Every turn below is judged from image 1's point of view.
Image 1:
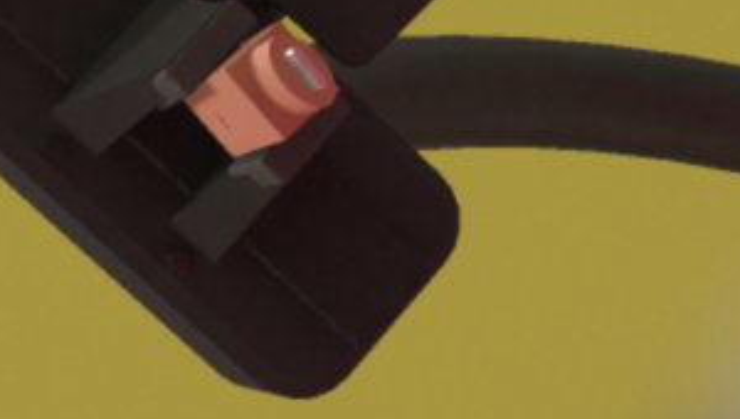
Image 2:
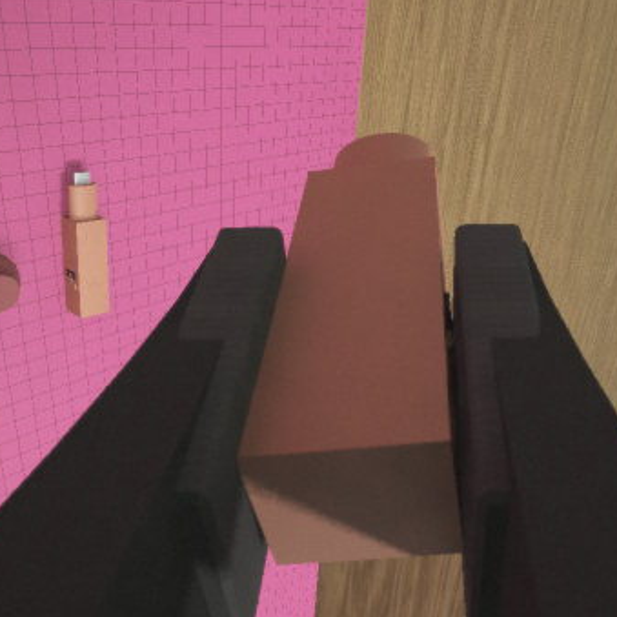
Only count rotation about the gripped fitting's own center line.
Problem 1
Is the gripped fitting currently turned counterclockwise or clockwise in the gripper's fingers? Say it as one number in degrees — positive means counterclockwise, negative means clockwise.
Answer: -6
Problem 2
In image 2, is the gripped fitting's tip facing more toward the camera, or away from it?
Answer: away
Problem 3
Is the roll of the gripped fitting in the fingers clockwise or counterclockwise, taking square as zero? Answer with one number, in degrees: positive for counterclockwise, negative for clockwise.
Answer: -6
